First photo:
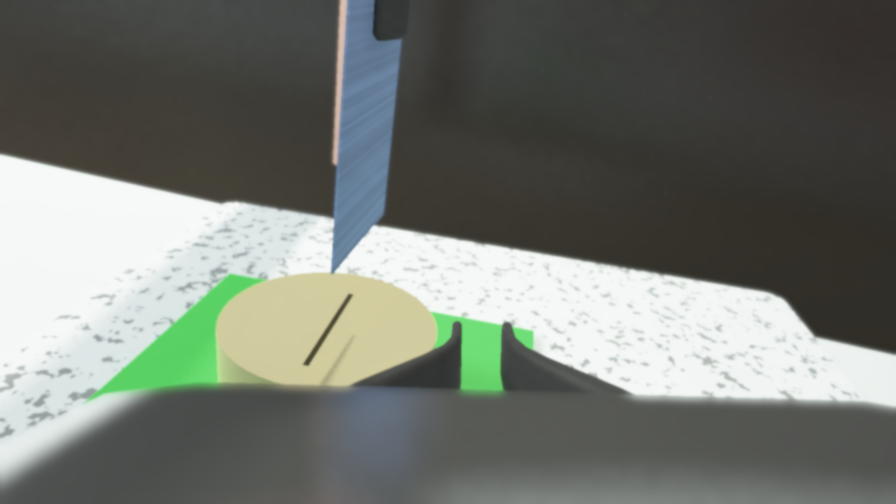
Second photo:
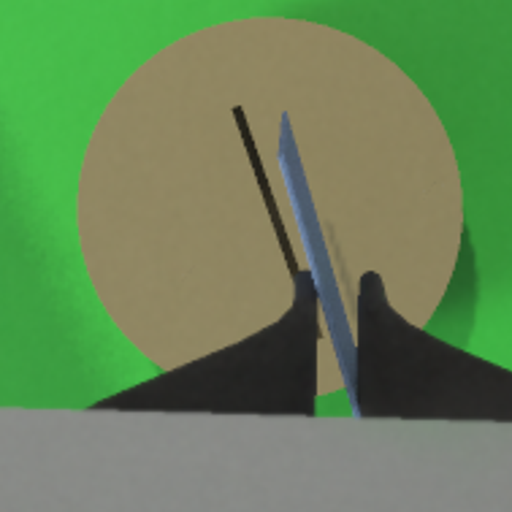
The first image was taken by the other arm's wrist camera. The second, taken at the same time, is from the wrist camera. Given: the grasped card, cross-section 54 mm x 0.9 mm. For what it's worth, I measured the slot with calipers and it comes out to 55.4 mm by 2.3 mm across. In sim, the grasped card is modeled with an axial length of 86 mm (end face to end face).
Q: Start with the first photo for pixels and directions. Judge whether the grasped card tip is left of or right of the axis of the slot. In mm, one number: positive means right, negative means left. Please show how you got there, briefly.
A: Tip at [359, 241], slot at [330, 326]
Gap along the axis ≈ 40.4 mm
Pushed straight in, it lands at [353, 334]
Its miss has a component of 22.9 px right
Scale that way ≈ 2.57 px/mm
Offset = 22.9 / 2.57 = 8.9 mm
So: 8.9

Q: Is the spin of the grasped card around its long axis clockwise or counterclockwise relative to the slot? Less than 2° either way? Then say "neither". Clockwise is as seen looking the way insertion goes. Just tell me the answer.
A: Clockwise

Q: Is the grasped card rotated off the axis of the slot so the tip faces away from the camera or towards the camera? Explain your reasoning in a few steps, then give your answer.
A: If it were straight, the grasped card would be seen about 66° from end-on
It's seen about 63° from end-on
Its rear end leans 66 - 63 = 3° towards the camera, so its tip points away from the camera
So: Away

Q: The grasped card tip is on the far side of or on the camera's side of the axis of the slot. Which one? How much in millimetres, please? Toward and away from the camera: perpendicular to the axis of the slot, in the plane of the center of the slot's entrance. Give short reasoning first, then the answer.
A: Tip at [359, 241], slot at [330, 326]
Gap along the axis ≈ 40.4 mm
Pushed straight in, it lands at [353, 334]
Its miss has a component of 7.8 px towards the camera
Scale that way ≈ 1.39 px/mm
Offset = 7.8 / 1.39 = 5.6 mm
So: 5.6 mm to the camera's side

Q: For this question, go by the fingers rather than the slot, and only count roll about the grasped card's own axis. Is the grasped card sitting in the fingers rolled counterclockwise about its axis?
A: Yes
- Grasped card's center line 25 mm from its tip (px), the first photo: [365, 176]
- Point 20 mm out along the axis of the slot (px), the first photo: [333, 281]
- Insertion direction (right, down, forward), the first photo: [-0.13, 0.90, 0.42]
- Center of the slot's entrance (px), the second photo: [277, 223]
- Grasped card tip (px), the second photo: [323, 247]
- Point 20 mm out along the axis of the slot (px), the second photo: [273, 235]
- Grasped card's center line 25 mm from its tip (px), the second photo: [327, 271]
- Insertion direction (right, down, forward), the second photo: [0.05, -0.05, 1.00]
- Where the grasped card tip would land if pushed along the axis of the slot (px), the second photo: [324, 221]

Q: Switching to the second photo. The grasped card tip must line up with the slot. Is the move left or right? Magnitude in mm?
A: 10.5 mm left

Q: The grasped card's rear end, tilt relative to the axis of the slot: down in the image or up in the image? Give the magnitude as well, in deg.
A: 2° down

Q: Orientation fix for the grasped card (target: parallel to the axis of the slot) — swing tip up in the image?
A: No
